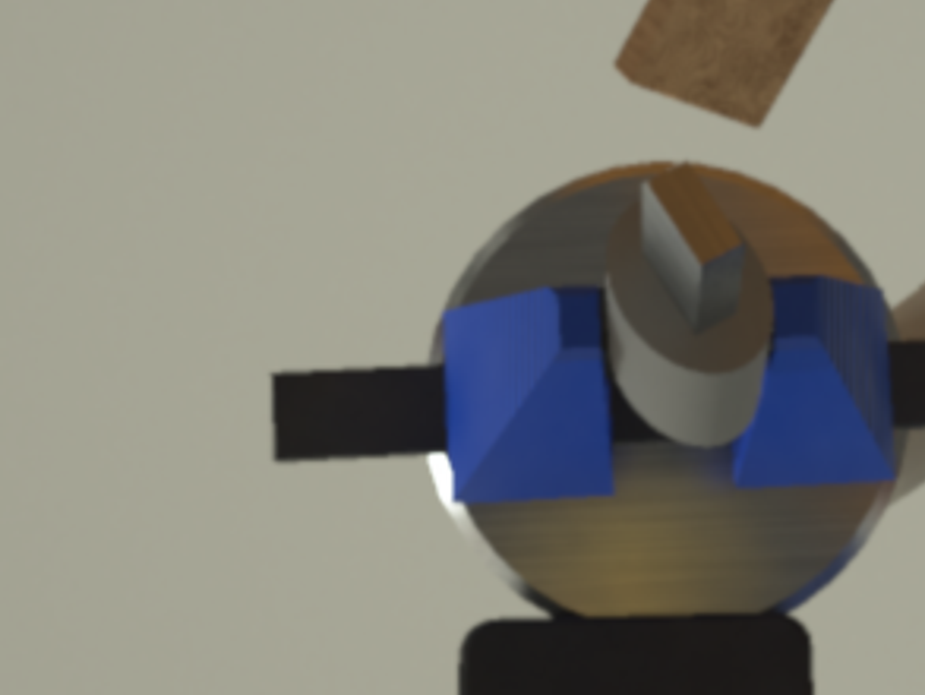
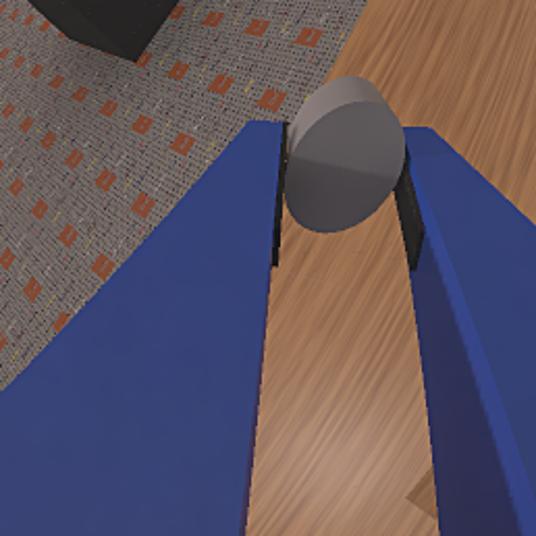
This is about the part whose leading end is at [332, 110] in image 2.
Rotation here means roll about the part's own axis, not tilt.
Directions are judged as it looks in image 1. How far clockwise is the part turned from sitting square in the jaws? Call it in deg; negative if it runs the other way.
-28
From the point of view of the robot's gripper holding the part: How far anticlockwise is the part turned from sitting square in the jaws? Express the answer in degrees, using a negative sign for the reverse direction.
-28
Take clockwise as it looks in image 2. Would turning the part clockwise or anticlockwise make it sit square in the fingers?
Anticlockwise
